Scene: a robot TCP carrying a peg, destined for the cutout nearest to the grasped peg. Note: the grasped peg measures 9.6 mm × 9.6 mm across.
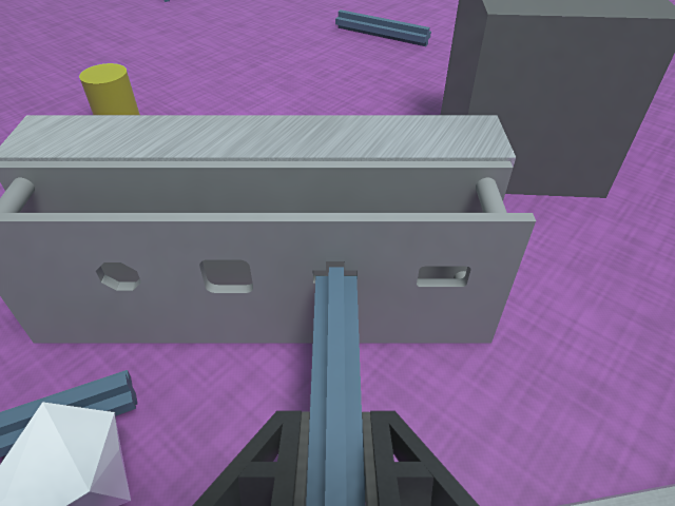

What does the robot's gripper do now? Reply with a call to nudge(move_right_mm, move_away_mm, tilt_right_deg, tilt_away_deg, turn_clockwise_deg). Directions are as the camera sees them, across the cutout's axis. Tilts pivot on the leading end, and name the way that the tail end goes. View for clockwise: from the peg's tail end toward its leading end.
nudge(-0.2, -0.1, 0, 0, 0)
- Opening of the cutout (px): (335,276)
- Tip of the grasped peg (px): (336,280)
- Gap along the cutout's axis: 1.2 mm
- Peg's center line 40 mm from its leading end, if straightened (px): (336,445)
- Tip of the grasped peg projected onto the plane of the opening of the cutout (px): (336,277)
